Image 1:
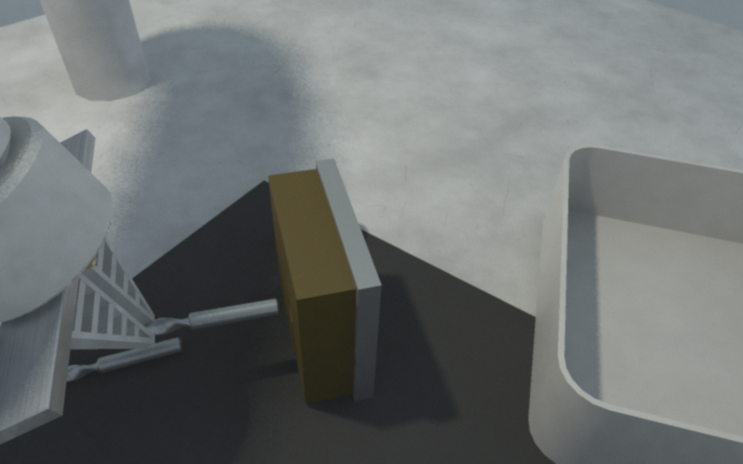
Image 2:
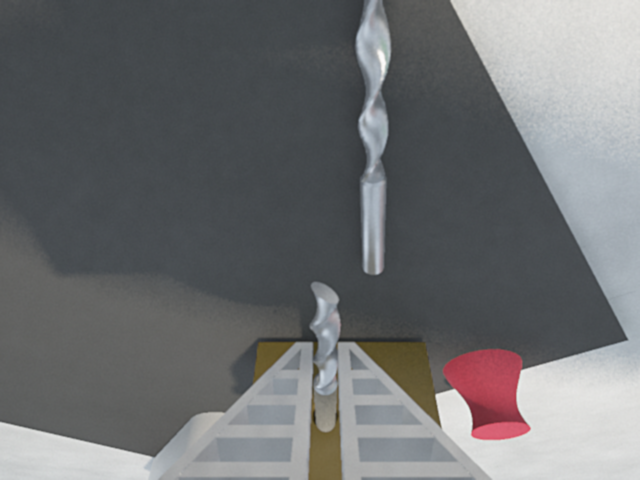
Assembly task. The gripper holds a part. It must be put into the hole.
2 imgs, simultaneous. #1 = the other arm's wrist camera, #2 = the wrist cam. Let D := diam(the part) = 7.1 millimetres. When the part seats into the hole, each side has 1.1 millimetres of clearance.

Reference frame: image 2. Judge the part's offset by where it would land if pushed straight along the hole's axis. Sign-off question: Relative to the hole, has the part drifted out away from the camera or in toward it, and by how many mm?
In toward the camera, 4.9 mm
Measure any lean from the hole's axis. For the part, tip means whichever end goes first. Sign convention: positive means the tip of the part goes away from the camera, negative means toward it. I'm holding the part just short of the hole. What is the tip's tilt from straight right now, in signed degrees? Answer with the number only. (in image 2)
2
